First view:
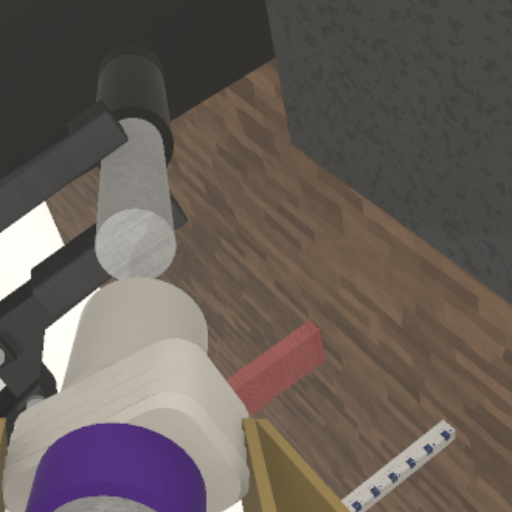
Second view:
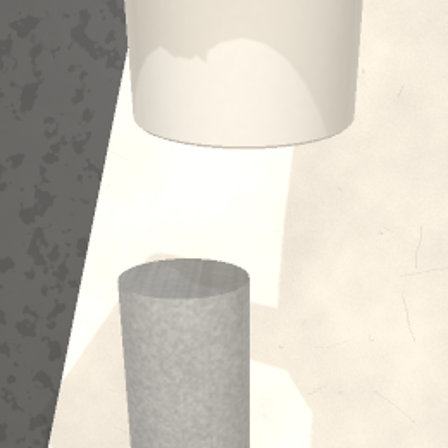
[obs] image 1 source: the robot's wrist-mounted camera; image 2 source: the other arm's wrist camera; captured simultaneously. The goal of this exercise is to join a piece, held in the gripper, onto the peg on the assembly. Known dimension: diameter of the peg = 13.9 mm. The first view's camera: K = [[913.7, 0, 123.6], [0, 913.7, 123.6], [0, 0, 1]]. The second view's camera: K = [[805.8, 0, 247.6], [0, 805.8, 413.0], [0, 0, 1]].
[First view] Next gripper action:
Tilt the piece's rear end 6° to the right and 4° toward the viewer, pivoting on its leading end. Move the piece 0.8 mm to the left and 7.2 mm toward the viewer. Then guide it straight on.

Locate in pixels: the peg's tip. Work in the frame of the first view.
[135, 246]

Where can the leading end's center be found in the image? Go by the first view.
[143, 332]

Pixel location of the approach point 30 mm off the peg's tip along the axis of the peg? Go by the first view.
[138, 337]

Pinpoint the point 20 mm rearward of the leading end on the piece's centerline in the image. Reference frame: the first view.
[130, 417]

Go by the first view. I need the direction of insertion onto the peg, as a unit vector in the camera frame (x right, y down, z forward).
[0.00, -0.30, 0.95]

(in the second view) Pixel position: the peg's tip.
[183, 277]

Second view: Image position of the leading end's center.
[243, 117]

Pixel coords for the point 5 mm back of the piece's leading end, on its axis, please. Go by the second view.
[243, 59]

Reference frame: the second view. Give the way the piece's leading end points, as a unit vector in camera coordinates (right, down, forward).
[0.00, 0.82, 0.57]

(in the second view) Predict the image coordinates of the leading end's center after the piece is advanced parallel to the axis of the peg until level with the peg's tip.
[244, 287]

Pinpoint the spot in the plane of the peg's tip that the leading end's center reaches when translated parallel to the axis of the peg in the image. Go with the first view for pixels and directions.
[141, 283]

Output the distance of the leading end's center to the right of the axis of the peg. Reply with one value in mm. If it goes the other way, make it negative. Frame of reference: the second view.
6.3

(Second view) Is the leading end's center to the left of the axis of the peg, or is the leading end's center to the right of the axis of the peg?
right
